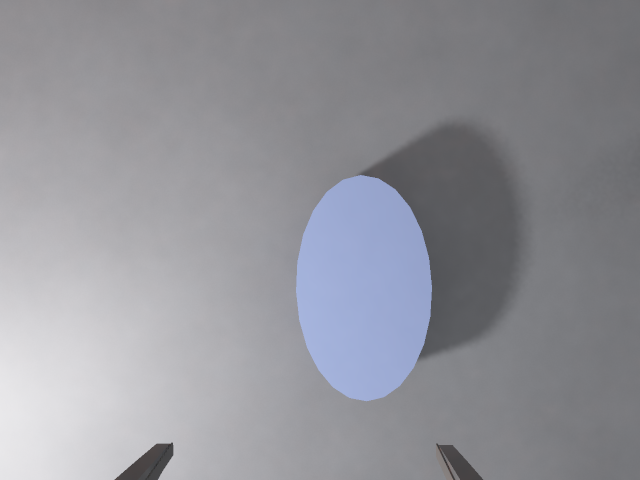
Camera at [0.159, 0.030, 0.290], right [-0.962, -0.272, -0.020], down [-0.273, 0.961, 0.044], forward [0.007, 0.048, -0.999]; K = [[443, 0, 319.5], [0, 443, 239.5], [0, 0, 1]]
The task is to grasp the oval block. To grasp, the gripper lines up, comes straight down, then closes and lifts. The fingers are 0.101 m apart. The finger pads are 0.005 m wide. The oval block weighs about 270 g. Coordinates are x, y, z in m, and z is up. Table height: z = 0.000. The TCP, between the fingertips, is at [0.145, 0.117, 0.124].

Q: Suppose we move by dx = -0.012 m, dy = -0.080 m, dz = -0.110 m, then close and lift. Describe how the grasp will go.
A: It's held firmly, and lifts cleanly.

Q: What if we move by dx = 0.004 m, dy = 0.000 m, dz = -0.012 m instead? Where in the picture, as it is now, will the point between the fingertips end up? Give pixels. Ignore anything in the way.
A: [296, 432]

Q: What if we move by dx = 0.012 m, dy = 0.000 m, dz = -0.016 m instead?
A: [277, 421]

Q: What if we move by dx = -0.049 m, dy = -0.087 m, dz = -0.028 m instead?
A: [470, 259]

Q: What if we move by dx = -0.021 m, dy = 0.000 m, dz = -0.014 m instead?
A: [354, 445]
